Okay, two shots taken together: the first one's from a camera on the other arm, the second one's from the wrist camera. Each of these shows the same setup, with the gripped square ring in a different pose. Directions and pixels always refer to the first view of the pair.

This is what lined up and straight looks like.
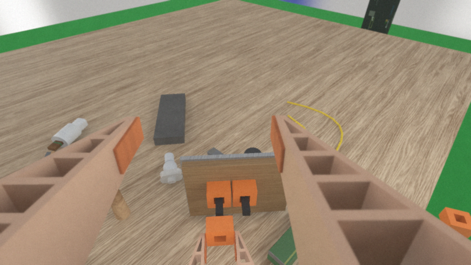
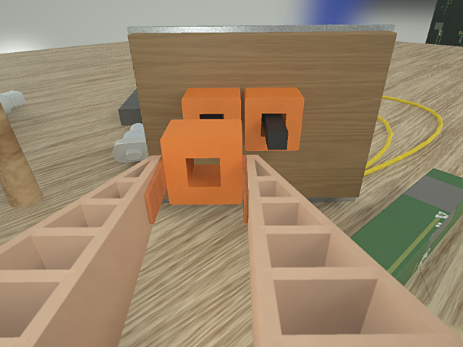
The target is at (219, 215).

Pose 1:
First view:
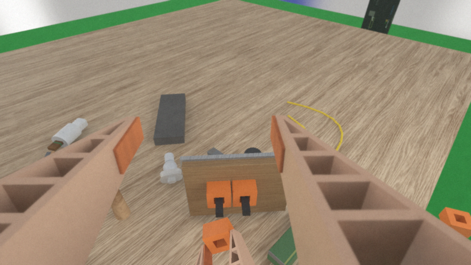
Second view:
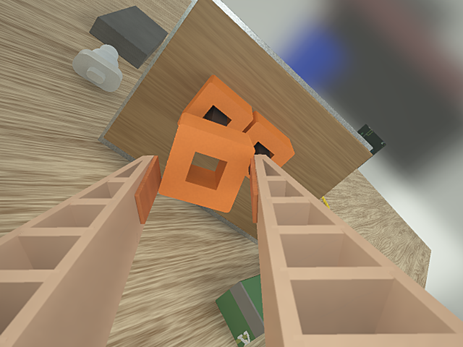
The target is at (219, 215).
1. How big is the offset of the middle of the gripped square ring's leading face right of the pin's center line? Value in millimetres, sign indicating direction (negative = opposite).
-0.1
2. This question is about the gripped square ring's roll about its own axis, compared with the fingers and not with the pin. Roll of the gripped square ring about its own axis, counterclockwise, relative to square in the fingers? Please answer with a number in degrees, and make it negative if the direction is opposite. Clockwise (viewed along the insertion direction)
-22
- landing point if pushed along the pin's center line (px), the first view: (219, 216)

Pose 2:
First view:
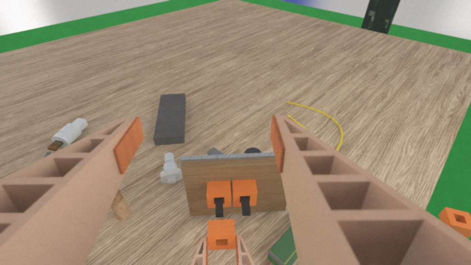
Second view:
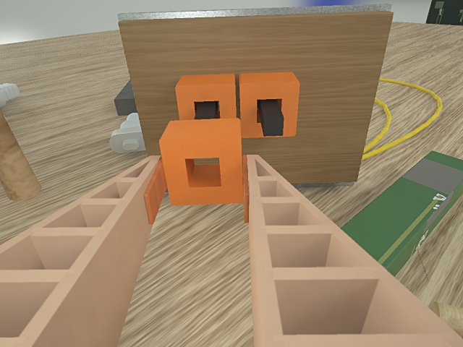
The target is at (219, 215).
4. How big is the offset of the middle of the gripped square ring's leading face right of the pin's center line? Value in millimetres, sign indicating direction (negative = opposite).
+1.7
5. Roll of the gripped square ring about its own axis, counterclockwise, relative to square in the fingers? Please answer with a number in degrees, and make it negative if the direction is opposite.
+2
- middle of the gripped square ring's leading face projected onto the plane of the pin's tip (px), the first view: (221, 217)

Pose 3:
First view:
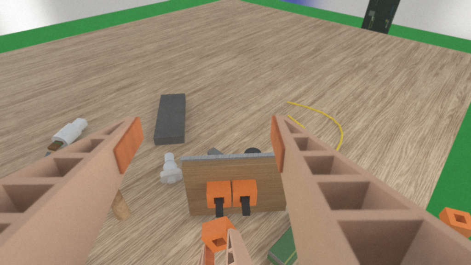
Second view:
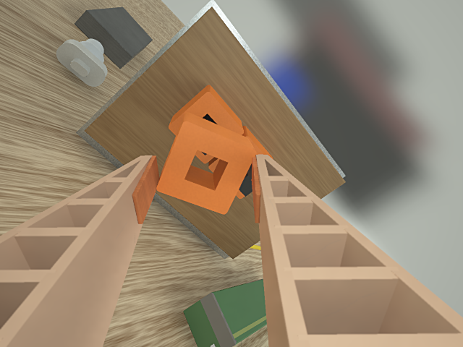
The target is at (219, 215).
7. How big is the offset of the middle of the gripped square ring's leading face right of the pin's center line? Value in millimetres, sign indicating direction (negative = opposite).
+0.1
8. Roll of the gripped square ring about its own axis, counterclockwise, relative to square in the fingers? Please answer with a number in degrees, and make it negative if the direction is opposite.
-26
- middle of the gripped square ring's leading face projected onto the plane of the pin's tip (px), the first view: (219, 215)

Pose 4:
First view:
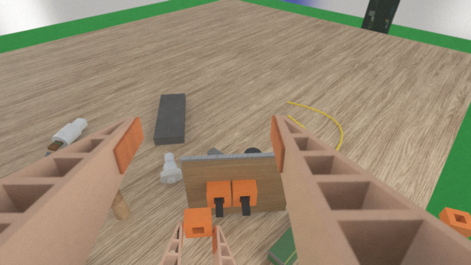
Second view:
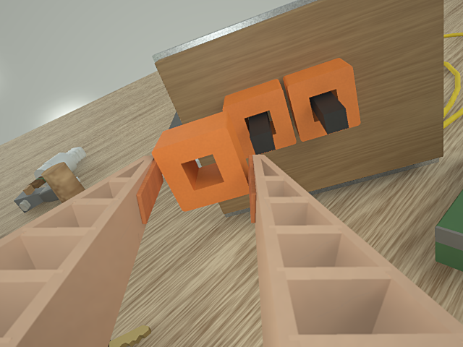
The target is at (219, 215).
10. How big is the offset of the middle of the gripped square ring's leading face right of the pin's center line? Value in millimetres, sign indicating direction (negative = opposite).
-22.6
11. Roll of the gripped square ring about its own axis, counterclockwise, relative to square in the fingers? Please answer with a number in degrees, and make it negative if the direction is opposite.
+18
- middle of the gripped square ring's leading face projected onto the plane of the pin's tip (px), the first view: (198, 214)
